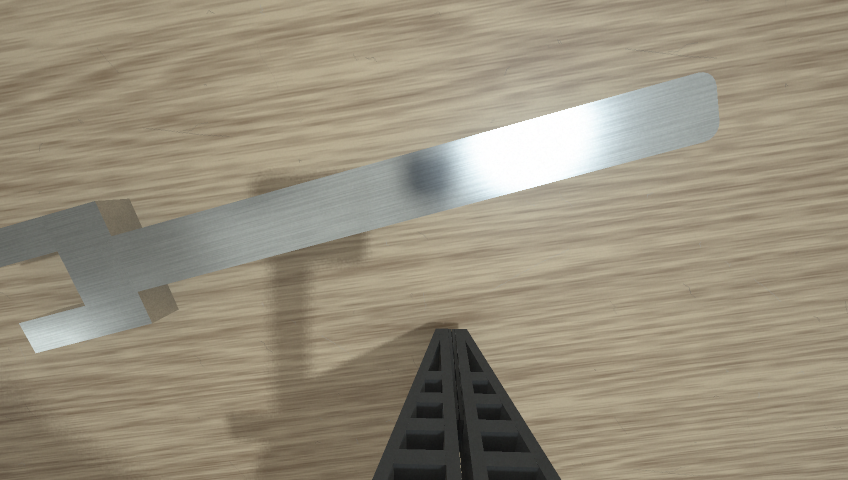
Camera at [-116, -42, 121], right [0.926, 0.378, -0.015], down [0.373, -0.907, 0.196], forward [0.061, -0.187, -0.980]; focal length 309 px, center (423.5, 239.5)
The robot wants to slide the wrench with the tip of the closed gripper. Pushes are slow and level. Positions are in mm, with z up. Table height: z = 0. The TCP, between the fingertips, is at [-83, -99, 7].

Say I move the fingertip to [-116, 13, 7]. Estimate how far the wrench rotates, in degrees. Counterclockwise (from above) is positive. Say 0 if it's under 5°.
24

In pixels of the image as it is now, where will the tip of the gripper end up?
[491, 21]

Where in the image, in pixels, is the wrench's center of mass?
[307, 214]

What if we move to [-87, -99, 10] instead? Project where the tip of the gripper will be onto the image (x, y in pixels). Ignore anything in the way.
[442, 344]

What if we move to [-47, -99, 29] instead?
[552, 416]

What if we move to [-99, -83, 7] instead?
[428, 294]
